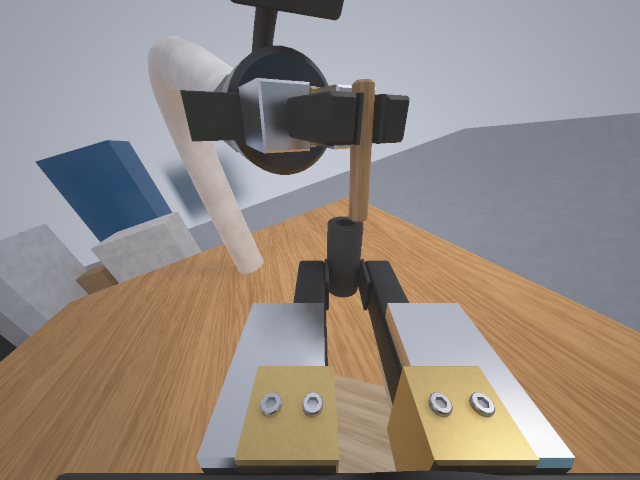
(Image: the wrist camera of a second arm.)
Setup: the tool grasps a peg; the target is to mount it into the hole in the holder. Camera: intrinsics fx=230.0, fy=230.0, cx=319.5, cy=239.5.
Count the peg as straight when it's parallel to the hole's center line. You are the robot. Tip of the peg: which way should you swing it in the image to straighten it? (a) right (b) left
b
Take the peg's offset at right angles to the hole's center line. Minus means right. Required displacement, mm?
5.1 mm
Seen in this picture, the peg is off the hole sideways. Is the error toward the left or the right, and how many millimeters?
Toward the right, 5.1 mm
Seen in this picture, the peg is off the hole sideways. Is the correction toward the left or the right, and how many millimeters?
Toward the left, 5.1 mm
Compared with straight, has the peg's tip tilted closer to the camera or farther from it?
Closer to the camera.
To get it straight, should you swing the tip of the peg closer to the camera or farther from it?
farther
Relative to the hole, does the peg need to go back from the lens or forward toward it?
Back from the lens, 3.0 mm.
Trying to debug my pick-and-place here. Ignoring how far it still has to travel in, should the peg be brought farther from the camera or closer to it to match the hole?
Farther
